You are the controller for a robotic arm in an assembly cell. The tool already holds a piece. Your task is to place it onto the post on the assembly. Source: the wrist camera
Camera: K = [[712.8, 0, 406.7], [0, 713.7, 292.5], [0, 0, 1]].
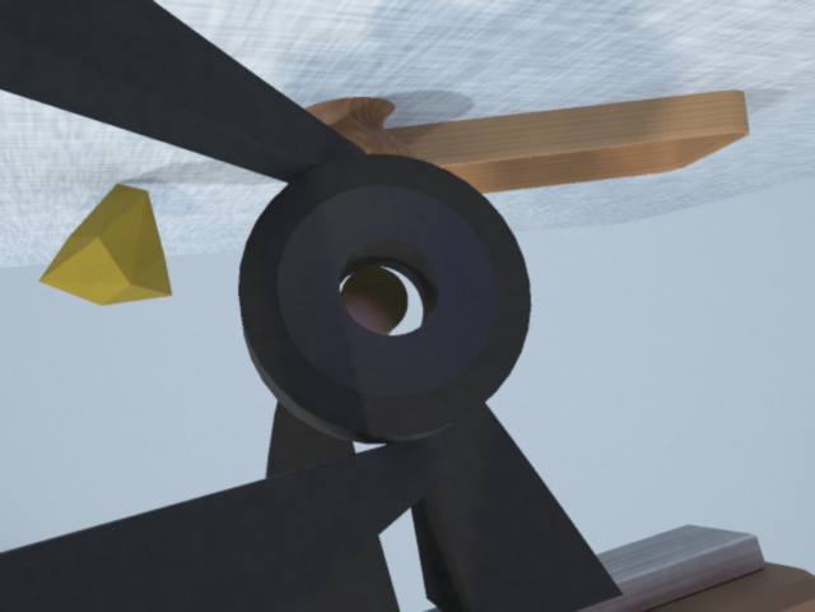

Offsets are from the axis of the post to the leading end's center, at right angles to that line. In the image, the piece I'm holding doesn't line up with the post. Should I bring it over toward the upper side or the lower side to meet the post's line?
upper

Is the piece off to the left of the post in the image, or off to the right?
It's off to the left.

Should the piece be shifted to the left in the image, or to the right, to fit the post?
It should be shifted to the right.

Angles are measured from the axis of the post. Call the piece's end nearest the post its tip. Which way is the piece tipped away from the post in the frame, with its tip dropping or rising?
dropping

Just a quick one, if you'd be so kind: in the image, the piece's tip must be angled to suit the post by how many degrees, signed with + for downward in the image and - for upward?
-4°

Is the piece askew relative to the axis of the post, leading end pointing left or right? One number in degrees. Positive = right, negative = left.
1

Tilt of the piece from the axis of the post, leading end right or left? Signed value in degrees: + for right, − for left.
1

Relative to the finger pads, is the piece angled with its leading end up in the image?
no
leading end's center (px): (378, 309)
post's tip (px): (374, 299)
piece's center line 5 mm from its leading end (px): (384, 297)
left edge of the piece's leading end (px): (241, 304)
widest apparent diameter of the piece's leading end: 267 px
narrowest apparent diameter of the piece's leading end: 252 px
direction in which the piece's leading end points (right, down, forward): [-0.18, 0.30, 0.94]
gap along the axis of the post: 7.7 mm
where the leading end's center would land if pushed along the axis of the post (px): (369, 321)
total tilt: 4°
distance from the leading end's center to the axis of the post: 3.2 mm
